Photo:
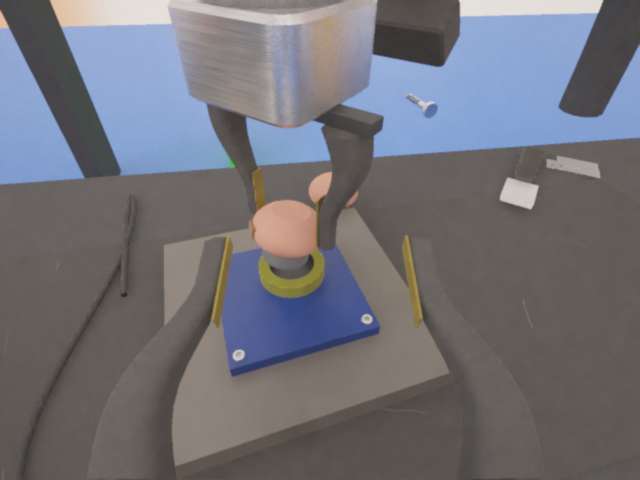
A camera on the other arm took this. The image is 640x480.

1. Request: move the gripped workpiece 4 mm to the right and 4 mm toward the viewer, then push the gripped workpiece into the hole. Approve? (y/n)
No. That move goes the wrong way. Tilt the gripped workpiece's tail end 10° to the left and 5° toward the viewer, pivoting on its lower end. Shift the gripped workpiece 4 mm to the right and 4 mm away from the viewer. Then push it straight in.
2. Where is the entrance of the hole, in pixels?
(291, 262)
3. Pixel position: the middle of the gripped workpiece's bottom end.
(285, 255)
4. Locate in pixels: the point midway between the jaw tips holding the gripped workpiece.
(290, 229)
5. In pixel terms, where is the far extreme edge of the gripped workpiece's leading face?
(283, 242)
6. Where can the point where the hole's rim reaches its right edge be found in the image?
(314, 260)
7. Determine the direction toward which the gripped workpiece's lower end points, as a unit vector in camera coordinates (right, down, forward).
[-0.17, 0.80, 0.57]
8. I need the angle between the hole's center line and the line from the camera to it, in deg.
45
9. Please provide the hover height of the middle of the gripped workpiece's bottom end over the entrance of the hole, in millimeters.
10
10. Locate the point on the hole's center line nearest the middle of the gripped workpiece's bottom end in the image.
(290, 250)
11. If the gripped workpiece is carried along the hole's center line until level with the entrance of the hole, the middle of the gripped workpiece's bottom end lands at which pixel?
(286, 267)
